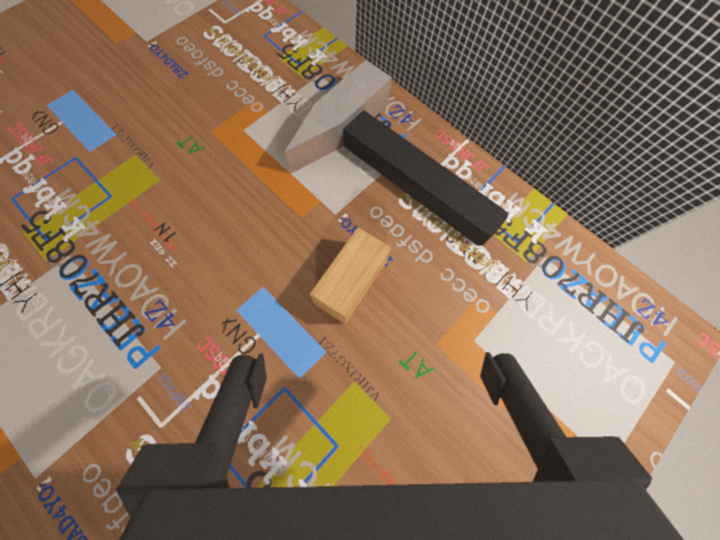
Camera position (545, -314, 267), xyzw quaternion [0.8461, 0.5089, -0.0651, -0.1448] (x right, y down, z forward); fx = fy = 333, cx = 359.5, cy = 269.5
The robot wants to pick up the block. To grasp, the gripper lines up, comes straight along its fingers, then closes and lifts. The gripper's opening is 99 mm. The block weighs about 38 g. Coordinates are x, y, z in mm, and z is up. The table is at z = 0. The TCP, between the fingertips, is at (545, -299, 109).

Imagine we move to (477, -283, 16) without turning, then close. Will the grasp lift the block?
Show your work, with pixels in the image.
Open fingertips: (278, 279) and (404, 279)
Their height above the table: 16 mm
Way in: clear.
The fingers overlap it by 31 mm from their tips.
Width at the pads: 48 mm
Once gripped, the pads press on it head-on.
Weight: about 38 g
Center of mass: (351, 276)
The pads can hold that.
Answer: Yes

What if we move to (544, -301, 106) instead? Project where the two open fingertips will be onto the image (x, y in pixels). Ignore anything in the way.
(262, 363) and (474, 361)

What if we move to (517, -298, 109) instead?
(243, 309) and (450, 309)

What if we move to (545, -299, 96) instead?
(271, 366) and (472, 364)

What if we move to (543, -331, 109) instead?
(196, 395) and (422, 392)

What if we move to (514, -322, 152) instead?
(138, 309) and (426, 309)

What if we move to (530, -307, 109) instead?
(236, 341) and (449, 340)

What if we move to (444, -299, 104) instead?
(193, 195) and (374, 197)

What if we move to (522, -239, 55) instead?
(356, 289) and (504, 289)
